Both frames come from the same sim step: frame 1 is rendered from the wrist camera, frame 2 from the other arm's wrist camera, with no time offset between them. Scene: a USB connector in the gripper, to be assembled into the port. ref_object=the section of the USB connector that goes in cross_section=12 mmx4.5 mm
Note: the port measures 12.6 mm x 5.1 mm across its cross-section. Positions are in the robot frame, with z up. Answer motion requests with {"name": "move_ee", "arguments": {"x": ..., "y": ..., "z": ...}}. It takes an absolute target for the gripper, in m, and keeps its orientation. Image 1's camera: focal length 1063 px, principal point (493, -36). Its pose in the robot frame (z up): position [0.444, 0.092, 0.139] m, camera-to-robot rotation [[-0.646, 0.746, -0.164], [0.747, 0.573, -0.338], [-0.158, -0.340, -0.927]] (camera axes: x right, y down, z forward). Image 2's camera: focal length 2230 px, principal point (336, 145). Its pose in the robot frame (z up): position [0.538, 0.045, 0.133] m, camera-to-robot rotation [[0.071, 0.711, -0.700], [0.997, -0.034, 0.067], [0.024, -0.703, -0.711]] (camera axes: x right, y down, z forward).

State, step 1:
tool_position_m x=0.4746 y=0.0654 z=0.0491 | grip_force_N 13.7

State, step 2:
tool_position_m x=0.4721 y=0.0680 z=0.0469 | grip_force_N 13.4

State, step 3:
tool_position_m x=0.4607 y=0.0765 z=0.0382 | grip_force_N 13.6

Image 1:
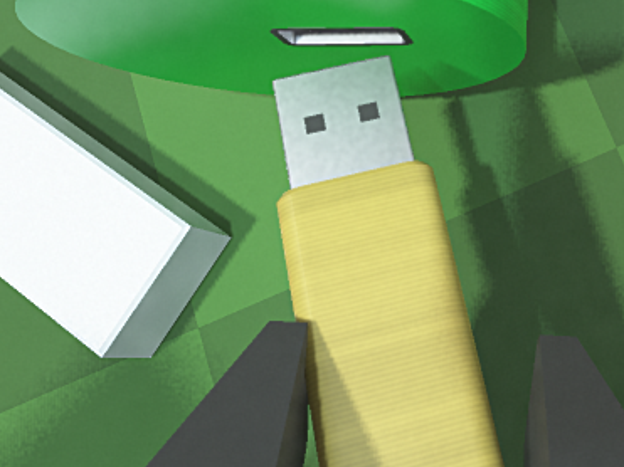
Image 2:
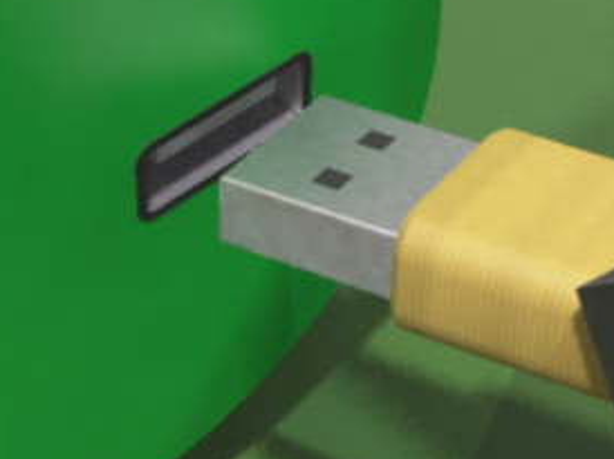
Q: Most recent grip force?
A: 13.6 N
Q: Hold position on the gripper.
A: {"name": "move_ee", "arguments": {"x": 0.4607, "y": 0.0765, "z": 0.0382}}
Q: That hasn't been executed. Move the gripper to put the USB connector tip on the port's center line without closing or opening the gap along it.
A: {"name": "move_ee", "arguments": {"x": 0.4605, "y": 0.0767, "z": 0.0372}}
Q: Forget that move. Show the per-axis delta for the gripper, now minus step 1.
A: x=-0.0139 y=0.0111 z=-0.0109
